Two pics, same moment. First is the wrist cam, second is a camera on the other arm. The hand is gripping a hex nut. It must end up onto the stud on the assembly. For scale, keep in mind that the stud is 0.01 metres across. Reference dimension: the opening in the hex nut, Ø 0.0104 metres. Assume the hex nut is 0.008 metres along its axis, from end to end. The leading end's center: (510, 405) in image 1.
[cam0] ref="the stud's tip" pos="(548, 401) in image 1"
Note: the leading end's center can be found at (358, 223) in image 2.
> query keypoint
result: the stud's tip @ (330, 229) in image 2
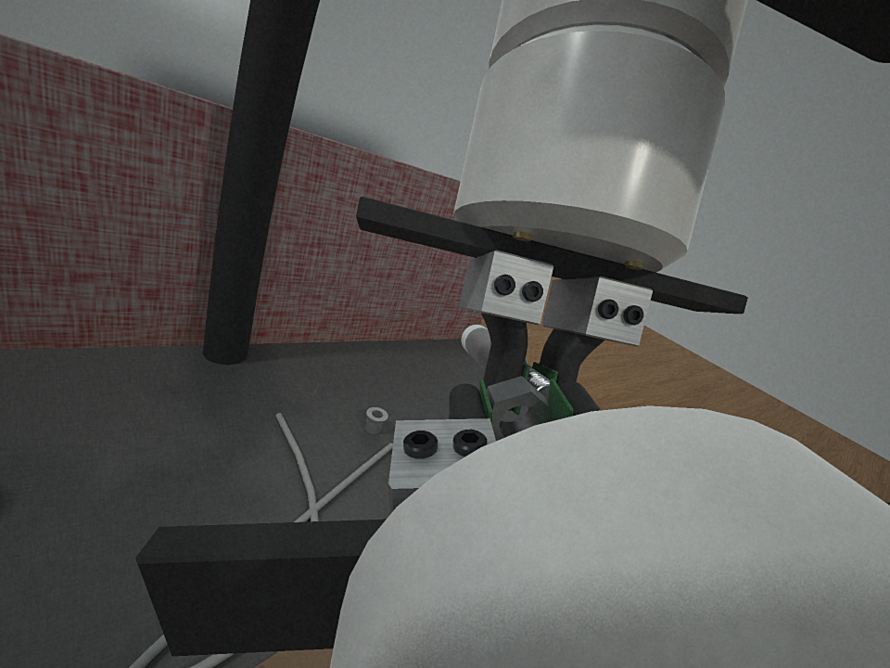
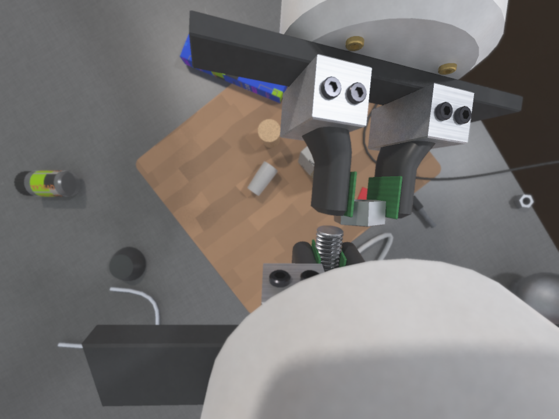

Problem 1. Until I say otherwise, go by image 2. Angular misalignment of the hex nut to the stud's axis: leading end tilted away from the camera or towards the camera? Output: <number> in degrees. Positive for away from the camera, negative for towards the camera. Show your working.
If it were straight, the hex nut would be seen about 72° from end-on
It's seen about 82° from end-on
Its back end leans 82 - 72 = 10° away from the camera, so its leading end points towards the camera
Final answer: -10
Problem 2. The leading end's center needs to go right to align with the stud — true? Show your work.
Leading end at (358, 223), stud at (330, 229)
Gap along the axis ≈ 1.9 mm
Pushed straight on, it lands at (357, 227)
Its miss has a component of 27.1 px right
Scale that way ≈ 2.79 px/mm
Offset = 27.1 / 2.79 = 9.7 mm
Final answer: No
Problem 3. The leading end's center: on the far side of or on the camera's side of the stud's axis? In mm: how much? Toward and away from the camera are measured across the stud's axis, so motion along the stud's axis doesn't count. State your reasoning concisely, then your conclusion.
Image 2: leading end at (358, 223), stud at (330, 229)
Image 1: leading end at (510, 405), stud at (548, 401)
Let g be the gap along the axis, d the offset away from image 2's camera, and s the offset to the right in image 2
s ≈ 9.7 mm
In image 2 it looks 3.6 mm out along the axis: 0.94 g + 0.35 d - 0.02 s = 3.6
In image 1 it looks 7.4 mm across the axis (down is positive): 0.99 d + 0.17 s = 7.4
Solving: g = 1.9 mm, d = 5.8 mm
Final answer: Far side, 5.8 mm
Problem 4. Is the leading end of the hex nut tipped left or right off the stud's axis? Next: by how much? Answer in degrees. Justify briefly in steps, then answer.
Leading end at (358, 223)
10 mm back along its center line: (359, 196)
If it were straight, that would be at (361, 197)
The difference has a component of 2.1 px left
At about 2.85 px/mm, that's 2.1 / 2.85 = 0.7 mm
Its back end leans asin(0.7 / 10) = 4° that way, so its leading end points right
Final answer: Right, 4 degrees
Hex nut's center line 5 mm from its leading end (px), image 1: (515, 415)
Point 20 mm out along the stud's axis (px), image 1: (582, 430)
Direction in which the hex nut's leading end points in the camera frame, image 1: [-0.11, -0.37, 0.92]
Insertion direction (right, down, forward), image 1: [-0.15, -0.18, 0.97]
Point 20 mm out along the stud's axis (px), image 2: (335, 175)
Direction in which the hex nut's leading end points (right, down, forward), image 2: [-0.01, 1.00, 0.09]
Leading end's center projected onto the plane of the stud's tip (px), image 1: (508, 403)
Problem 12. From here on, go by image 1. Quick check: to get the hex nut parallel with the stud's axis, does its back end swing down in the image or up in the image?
Up
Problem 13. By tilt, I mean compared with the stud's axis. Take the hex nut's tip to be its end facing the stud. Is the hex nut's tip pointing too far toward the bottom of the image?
No
